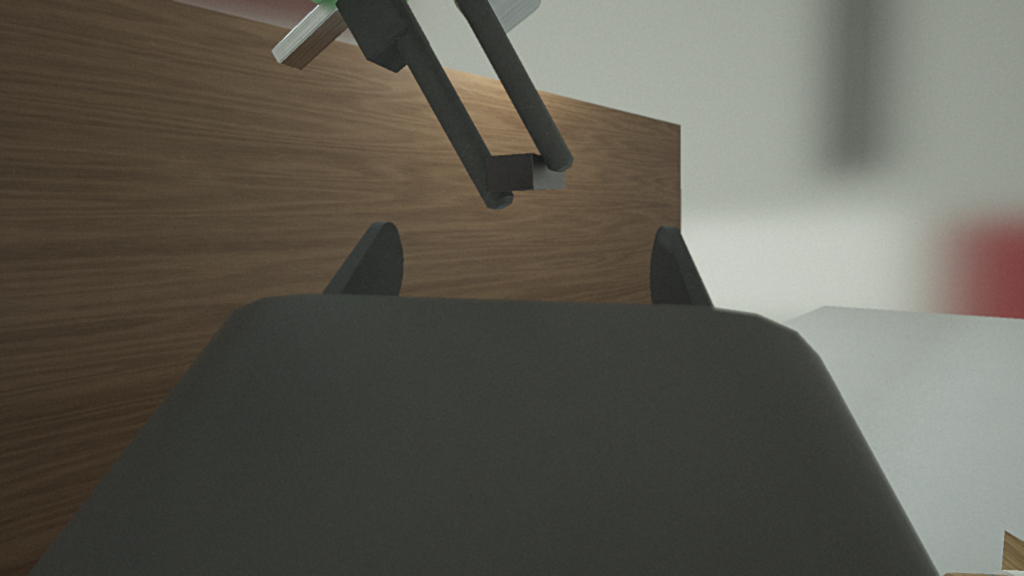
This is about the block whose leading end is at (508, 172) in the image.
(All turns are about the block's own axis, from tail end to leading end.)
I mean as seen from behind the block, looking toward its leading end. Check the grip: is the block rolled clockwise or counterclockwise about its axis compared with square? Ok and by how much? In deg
Counterclockwise, 28°

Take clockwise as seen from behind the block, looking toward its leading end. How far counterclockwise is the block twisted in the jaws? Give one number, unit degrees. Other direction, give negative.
28

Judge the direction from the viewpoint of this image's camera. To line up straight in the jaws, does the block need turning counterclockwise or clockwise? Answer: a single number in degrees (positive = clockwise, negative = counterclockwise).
-28
